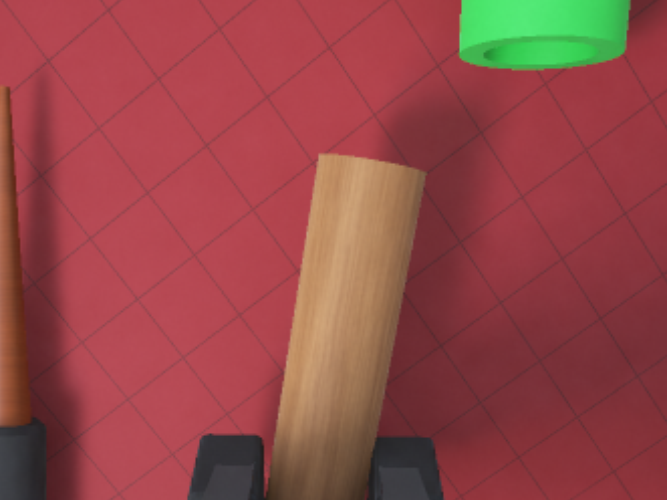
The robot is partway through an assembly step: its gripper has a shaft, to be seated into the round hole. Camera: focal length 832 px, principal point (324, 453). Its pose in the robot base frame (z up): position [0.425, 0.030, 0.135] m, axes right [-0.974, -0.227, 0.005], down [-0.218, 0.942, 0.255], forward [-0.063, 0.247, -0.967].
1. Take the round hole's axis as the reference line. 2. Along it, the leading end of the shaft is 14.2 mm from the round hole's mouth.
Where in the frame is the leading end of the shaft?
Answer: (372, 164)
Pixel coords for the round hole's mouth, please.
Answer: (540, 53)
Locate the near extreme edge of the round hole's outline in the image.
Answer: (546, 41)
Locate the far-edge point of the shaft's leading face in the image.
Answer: (376, 169)
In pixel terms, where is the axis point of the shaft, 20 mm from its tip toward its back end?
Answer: (346, 313)
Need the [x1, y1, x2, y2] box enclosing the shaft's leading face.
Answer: [319, 153, 426, 174]
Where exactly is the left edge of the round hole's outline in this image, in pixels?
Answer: (483, 54)
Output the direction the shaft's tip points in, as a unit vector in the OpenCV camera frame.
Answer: [0.16, -0.95, -0.26]
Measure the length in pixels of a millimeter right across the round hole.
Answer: 7.8
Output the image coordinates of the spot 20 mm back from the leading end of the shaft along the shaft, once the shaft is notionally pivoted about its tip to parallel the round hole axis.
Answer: (368, 315)
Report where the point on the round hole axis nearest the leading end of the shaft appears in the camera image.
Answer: (531, 167)
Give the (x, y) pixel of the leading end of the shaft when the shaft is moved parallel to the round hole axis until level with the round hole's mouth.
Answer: (375, 48)
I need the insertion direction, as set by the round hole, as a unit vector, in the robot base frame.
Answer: [0.21, -0.98, 0.00]
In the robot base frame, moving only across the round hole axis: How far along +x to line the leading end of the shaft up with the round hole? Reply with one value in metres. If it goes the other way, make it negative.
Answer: -0.0212
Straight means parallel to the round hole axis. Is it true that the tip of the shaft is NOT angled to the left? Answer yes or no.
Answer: yes
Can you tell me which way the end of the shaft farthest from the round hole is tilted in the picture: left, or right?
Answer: Left
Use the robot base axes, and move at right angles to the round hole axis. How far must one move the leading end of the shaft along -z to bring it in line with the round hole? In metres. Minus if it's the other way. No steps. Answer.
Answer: 0.0012
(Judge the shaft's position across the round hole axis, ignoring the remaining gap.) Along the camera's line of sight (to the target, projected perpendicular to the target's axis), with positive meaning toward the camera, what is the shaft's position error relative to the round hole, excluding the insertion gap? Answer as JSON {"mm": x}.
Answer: {"mm": 4.4}
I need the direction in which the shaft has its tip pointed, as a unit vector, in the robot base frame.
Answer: [0.06, -1.00, 0.01]
